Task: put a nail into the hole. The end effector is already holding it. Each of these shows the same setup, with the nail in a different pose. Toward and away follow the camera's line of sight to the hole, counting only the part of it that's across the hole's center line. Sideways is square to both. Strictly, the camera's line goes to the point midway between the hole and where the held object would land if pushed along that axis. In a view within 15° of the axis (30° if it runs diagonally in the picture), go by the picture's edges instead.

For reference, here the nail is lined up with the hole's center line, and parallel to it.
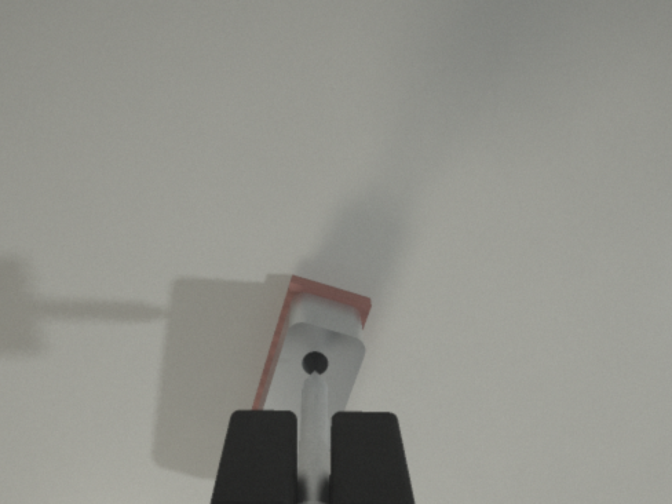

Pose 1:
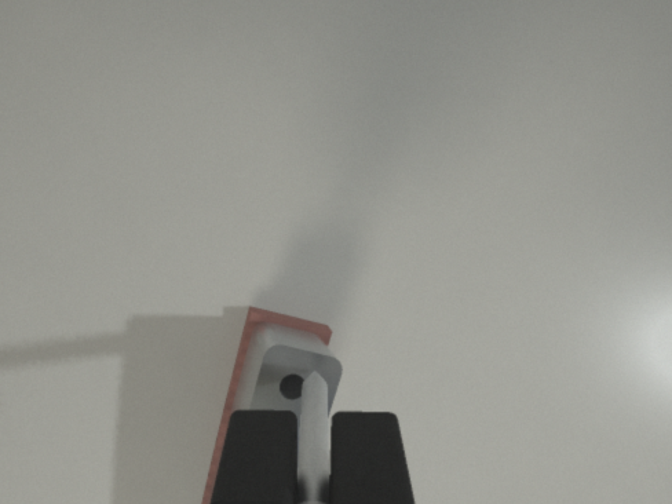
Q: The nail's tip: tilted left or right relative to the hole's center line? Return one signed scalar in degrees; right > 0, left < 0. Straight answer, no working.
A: +13
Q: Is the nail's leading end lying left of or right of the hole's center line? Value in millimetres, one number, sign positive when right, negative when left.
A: +6
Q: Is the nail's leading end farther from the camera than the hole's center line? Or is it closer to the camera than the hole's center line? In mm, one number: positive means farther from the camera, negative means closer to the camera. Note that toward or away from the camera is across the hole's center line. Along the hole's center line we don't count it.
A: -1
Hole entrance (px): [292, 386]

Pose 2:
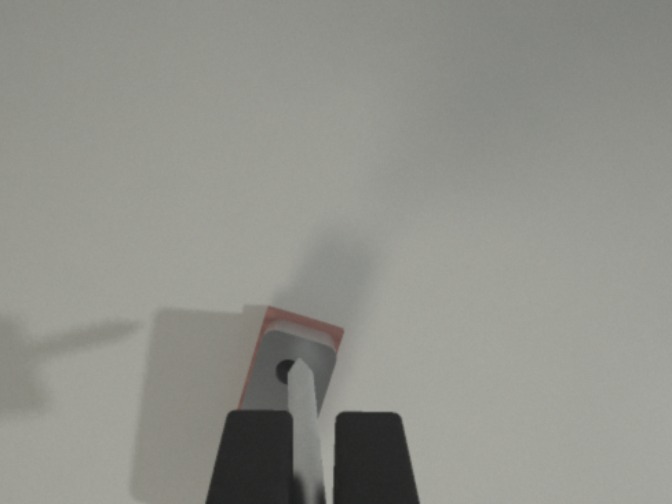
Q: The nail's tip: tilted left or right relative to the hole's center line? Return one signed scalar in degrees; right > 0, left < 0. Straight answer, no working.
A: -2
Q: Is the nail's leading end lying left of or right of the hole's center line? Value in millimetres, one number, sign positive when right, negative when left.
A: +3
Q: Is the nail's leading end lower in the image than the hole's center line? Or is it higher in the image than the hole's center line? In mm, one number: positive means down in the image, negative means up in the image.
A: -5
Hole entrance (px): [288, 372]

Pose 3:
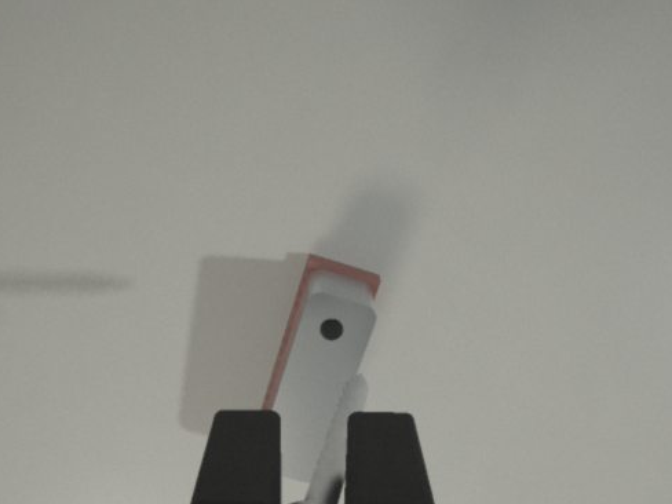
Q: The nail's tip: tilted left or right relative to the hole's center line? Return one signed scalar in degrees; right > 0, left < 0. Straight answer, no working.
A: +10
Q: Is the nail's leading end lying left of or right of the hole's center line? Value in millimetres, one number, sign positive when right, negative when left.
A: +6
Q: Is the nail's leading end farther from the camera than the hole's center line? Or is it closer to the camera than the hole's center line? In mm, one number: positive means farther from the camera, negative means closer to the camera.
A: +1
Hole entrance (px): [331, 329]

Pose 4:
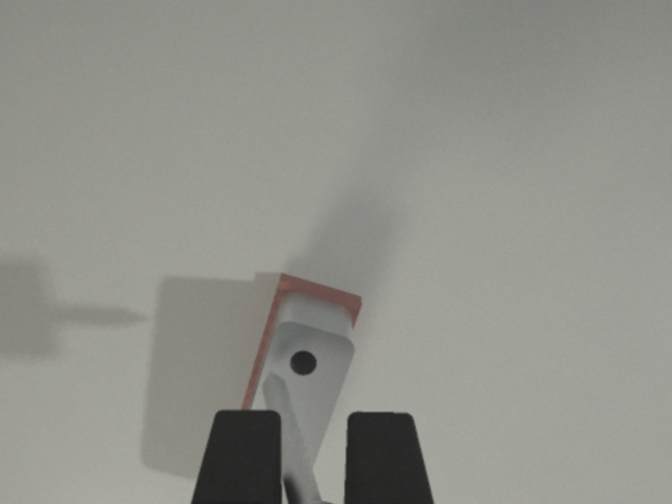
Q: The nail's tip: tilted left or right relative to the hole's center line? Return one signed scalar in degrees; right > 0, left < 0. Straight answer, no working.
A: -9
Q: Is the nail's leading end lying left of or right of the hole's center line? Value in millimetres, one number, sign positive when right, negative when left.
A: -7
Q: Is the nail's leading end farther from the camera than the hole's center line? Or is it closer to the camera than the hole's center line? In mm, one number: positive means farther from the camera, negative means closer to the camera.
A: +2
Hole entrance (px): [303, 363]

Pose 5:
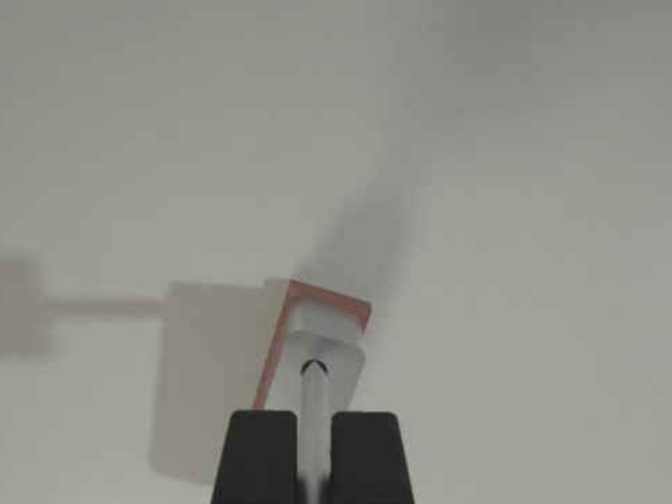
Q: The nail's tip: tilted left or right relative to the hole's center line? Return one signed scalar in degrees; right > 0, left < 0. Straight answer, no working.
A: 0
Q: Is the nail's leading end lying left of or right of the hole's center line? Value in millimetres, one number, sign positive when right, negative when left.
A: 0
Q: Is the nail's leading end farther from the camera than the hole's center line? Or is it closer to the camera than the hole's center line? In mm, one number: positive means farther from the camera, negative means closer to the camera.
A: -3
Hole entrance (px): [314, 372]

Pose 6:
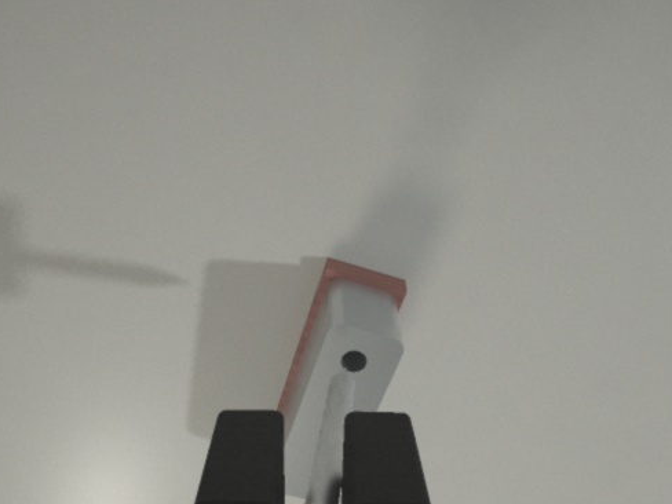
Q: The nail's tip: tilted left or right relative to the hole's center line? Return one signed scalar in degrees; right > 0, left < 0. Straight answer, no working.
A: +5
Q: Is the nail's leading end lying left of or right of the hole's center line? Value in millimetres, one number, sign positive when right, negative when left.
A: -2
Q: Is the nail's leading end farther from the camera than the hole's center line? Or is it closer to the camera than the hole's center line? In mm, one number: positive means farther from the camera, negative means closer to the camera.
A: -3
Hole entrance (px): [353, 361]

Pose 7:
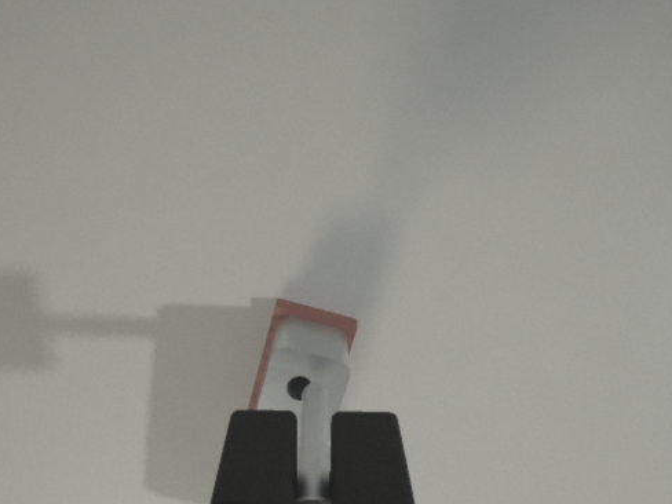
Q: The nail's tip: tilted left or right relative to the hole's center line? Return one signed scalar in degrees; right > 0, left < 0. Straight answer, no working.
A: 0
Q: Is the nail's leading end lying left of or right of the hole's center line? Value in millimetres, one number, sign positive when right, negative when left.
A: +3
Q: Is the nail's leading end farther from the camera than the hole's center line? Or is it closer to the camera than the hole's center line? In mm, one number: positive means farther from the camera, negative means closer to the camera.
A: -3
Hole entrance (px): [299, 388]
